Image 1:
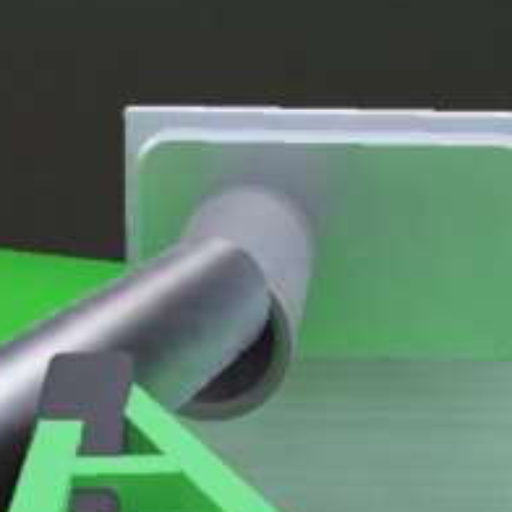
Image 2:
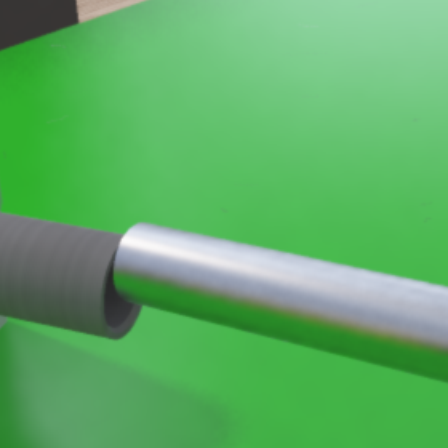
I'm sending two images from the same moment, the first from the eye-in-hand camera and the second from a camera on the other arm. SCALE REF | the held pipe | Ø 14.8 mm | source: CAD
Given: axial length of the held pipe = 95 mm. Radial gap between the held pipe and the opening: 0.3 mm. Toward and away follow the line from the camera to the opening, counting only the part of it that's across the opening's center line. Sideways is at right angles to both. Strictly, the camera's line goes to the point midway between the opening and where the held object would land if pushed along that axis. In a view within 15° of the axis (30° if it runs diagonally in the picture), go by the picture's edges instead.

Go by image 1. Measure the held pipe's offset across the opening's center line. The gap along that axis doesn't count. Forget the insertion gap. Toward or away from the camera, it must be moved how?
Away from the camera
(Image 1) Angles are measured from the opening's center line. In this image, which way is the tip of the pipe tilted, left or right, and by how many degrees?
Right, 9 degrees
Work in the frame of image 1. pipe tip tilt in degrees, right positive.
9
